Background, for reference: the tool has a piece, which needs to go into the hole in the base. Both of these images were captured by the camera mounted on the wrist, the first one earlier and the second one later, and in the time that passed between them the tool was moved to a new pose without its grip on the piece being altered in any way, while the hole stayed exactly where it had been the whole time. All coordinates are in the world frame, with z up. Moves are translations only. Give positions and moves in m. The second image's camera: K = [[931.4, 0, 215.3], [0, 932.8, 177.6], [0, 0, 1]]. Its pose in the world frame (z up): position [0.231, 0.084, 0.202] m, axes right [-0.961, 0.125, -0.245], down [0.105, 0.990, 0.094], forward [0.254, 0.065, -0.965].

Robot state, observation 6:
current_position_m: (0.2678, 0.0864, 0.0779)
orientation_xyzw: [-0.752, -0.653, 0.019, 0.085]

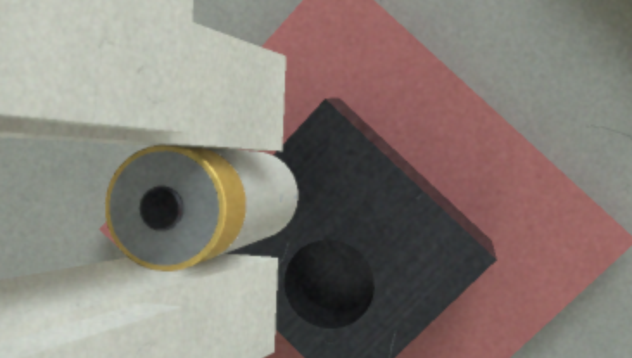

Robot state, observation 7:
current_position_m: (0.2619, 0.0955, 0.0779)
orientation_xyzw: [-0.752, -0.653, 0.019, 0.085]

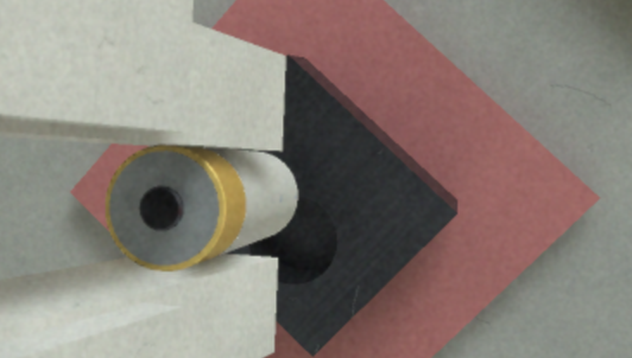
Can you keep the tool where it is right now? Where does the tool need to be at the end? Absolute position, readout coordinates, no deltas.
(0.2619, 0.0955, 0.0779)
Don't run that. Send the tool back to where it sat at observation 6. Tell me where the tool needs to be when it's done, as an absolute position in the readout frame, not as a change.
(0.2678, 0.0864, 0.0779)
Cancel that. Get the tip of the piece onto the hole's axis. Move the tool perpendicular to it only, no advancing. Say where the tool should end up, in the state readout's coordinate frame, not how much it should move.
(0.2613, 0.1070, 0.0779)
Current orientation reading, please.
[-0.752, -0.653, 0.019, 0.085]
